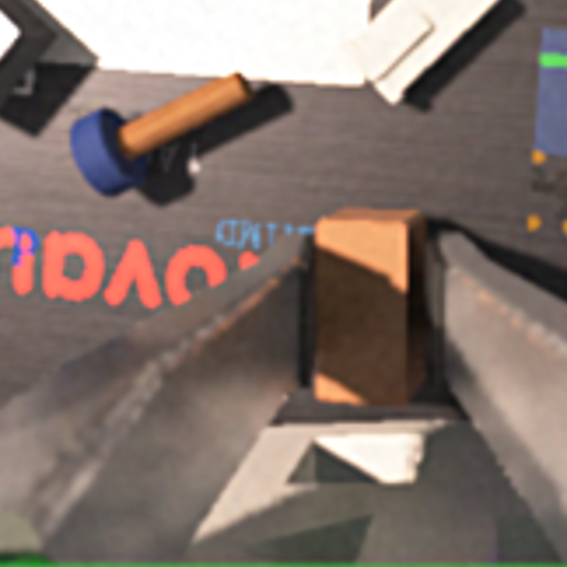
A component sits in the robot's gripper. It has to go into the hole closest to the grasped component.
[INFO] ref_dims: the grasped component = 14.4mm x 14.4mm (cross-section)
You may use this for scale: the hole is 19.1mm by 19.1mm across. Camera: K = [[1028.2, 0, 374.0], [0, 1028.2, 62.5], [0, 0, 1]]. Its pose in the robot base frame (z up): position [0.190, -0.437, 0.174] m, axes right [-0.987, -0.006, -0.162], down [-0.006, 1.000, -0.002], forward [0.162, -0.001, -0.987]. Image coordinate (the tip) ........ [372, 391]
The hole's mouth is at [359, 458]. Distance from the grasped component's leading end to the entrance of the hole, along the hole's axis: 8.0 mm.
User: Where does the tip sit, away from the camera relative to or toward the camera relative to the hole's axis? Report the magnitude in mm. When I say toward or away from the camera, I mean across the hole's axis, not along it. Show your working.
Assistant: Tip at [372, 391], hole at [359, 458]
Gap along the axis ≈ 8.0 mm
Pushed straight in, it lands at [377, 441]
Its miss has a component of 14.7 px away from the camera
Scale that way ≈ 2.28 px/mm
Offset = 14.7 / 2.28 = 6.4 mm
Answer: Away, 6.4 mm
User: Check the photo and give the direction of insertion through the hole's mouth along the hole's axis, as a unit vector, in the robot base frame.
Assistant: [-0.10, 1.00, 0.00]
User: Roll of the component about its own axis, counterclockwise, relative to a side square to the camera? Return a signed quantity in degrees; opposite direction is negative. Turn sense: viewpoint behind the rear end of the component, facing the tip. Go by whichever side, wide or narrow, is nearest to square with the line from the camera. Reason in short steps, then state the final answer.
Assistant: Across its tip, its midline runs from [334, 388] to [411, 394]
Square to the camera, that would run from [332, 391] to [412, 391]
So it's rolled about 14° clockwise
Answer: -14
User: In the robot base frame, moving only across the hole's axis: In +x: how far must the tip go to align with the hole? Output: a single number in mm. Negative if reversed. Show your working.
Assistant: Move right ≈ -3.0 mm, along [-0.98, -0.10, -0.20]
Move away from the camera ≈ -6.5 mm, along [0.20, 0.02, -0.98]
x: -3.0 × -0.98 + -6.5 × 0.2 = 1.6 mm
Answer: +1.6
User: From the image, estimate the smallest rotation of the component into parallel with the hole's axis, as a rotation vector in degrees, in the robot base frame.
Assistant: [0, 0, 5]
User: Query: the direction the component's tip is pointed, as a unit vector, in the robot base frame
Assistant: [-0.01, 1.00, 0.00]
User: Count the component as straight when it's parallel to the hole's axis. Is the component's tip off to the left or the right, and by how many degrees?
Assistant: The left, 5°
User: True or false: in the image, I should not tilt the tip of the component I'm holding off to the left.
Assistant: True
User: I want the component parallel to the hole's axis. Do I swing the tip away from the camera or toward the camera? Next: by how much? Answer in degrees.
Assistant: Toward, 1°
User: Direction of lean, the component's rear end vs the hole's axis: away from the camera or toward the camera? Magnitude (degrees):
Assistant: Toward, 1°
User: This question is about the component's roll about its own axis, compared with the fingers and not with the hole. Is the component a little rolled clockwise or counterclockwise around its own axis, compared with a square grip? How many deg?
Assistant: Clockwise, 14°
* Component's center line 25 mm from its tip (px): [372, 235]
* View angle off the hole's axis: 70°
